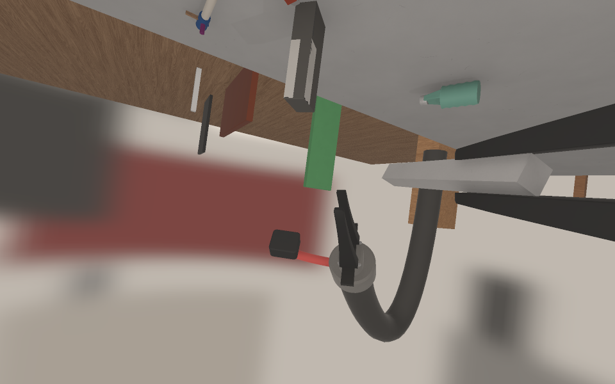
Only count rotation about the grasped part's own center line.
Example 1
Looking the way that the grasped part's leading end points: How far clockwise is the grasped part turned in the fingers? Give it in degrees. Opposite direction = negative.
31

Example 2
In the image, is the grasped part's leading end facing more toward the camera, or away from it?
away

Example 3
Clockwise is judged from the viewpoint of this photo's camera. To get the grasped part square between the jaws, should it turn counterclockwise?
yes

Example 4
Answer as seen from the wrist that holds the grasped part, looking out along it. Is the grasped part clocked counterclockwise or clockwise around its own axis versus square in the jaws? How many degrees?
clockwise, 31°
